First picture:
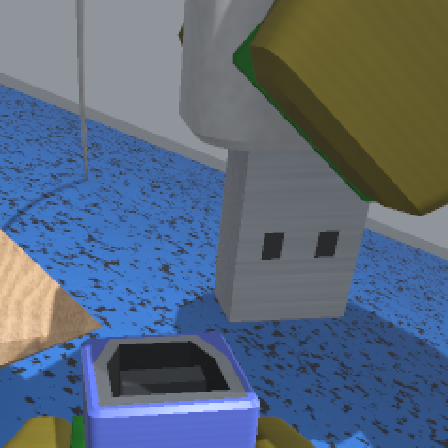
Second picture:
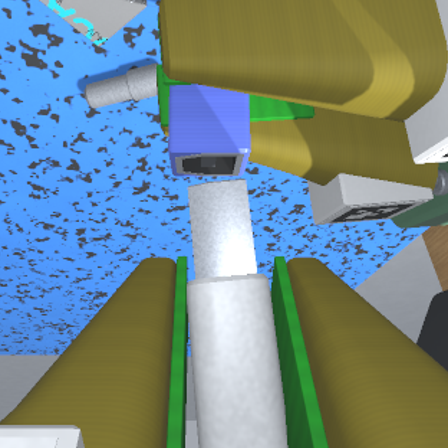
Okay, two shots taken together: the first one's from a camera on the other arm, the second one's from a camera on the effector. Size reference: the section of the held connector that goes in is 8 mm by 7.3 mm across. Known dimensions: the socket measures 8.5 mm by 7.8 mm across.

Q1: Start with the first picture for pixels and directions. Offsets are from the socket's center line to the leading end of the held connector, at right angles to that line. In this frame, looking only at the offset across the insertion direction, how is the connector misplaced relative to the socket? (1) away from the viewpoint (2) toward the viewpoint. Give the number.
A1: 1
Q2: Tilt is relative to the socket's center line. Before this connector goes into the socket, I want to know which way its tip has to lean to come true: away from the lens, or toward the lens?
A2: Toward the lens
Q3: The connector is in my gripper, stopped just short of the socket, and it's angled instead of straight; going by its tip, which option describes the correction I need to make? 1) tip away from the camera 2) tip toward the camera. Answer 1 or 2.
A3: 2
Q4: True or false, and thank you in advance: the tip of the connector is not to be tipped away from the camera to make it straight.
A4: True
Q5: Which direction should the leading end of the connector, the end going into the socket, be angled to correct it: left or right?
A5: right
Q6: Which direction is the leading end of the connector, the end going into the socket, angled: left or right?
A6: left
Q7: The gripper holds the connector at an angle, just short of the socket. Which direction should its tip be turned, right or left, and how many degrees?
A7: Right, 1.6 degrees
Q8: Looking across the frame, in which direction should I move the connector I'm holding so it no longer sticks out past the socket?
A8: To the left.
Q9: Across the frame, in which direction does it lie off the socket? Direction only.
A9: right
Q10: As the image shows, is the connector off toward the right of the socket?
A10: Yes
